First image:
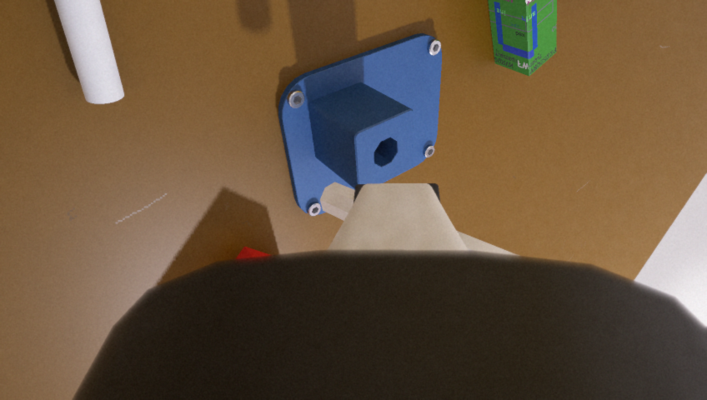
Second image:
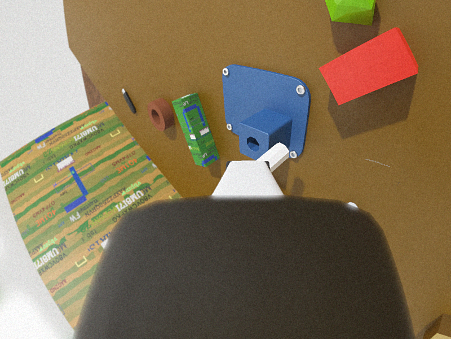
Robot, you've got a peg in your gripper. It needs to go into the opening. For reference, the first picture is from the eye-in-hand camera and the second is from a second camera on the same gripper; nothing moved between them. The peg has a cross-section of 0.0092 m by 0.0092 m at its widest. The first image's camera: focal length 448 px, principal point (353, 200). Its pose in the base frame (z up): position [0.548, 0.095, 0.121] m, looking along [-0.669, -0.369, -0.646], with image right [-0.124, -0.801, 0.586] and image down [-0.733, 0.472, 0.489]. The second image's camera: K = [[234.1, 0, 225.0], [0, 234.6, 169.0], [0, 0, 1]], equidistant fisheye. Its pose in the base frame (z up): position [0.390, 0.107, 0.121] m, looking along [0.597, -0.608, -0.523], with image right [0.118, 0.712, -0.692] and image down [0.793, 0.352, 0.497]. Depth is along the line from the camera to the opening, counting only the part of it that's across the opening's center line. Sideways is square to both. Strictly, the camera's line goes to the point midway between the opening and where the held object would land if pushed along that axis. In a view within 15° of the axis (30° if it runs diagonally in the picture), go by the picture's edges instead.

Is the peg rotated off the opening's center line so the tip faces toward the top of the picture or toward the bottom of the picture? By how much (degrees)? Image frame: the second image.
Up, 1.7°
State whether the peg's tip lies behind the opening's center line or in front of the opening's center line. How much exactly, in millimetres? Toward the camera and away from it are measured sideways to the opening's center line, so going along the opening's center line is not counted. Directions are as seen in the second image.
In front, 18.4 mm
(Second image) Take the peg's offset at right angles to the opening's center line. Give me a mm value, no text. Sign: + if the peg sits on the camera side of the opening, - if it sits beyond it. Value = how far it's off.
18.4
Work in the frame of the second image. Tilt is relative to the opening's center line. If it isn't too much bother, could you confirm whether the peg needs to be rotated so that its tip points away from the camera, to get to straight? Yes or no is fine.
Yes
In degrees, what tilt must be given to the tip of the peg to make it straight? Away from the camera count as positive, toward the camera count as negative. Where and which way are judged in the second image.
+13.0°
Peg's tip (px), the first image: (333, 197)
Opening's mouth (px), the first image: (386, 152)
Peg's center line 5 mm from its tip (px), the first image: (343, 202)
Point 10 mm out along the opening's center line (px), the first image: (407, 166)
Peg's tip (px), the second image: (282, 150)
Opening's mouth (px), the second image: (252, 144)
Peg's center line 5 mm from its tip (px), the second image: (276, 155)
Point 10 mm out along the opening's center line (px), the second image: (241, 151)
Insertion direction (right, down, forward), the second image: [0.69, -0.50, 0.52]
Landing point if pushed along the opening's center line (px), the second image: (283, 149)
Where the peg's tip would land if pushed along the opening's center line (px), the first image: (330, 195)
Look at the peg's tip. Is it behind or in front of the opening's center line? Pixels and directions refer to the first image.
In front
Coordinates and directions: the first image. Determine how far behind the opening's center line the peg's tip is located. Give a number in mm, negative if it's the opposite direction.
-8.2
